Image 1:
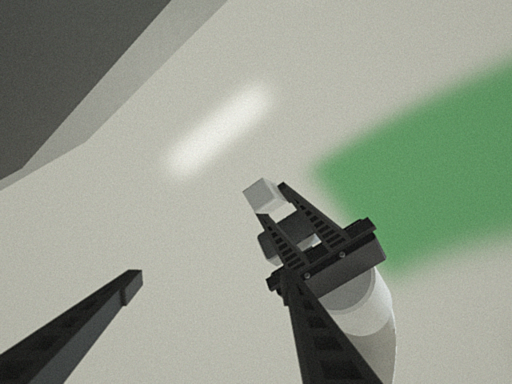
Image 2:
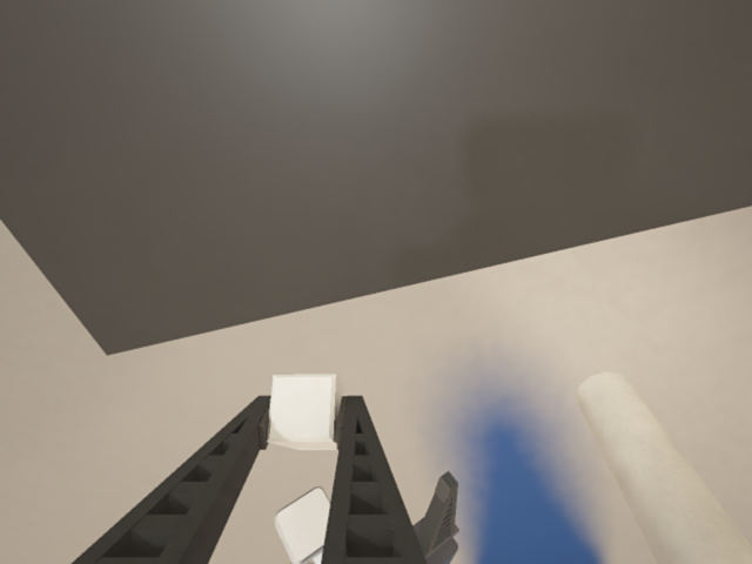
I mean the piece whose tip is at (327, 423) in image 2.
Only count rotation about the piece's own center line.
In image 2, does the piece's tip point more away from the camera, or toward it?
away
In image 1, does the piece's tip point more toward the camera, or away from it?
toward
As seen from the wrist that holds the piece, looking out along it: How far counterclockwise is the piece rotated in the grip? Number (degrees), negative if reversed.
-0.1
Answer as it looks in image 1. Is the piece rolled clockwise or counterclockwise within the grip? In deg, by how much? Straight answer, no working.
counterclockwise, 0.1 degrees
